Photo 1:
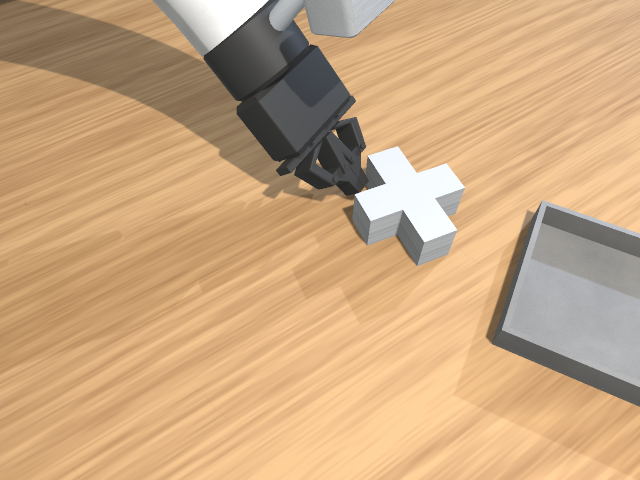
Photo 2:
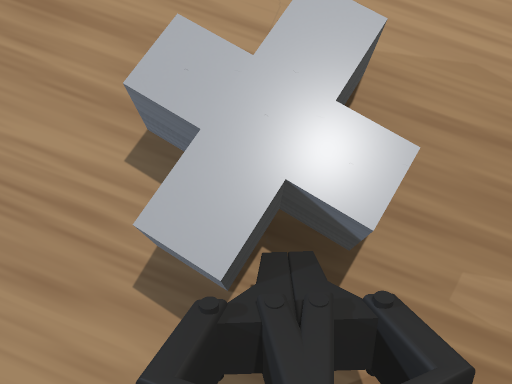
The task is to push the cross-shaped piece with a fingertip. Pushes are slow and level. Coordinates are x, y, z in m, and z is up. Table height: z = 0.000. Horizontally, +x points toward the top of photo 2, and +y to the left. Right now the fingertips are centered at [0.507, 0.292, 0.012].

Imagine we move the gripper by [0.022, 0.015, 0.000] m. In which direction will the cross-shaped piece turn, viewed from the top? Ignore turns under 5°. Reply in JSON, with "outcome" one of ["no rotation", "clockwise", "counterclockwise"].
{"outcome": "clockwise"}

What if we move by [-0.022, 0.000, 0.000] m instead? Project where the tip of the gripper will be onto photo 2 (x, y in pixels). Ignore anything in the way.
[288, 357]

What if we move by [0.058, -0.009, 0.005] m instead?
[314, 83]
